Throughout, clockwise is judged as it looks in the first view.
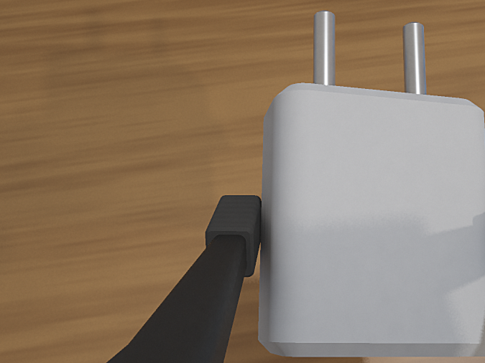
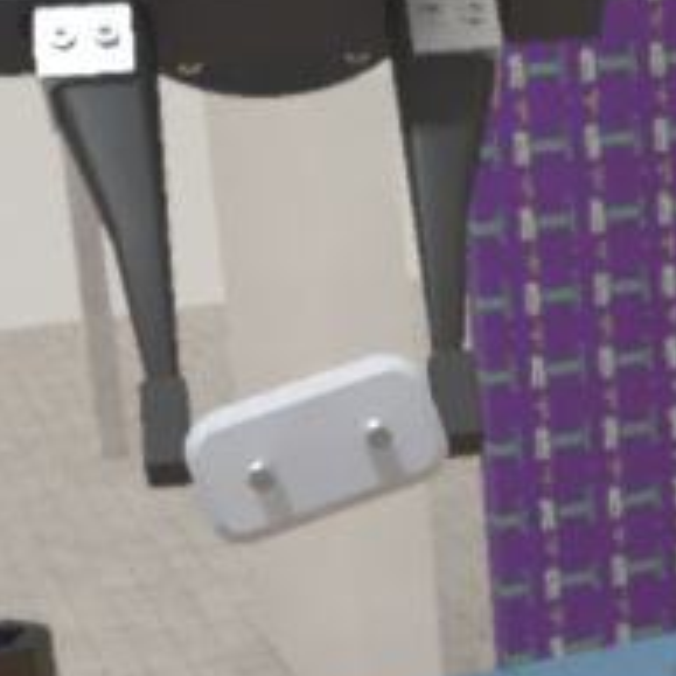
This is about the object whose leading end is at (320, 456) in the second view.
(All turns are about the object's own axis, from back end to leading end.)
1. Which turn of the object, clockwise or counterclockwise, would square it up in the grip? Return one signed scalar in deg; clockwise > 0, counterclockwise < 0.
-14
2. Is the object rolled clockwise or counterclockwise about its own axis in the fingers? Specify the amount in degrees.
Clockwise, 14°
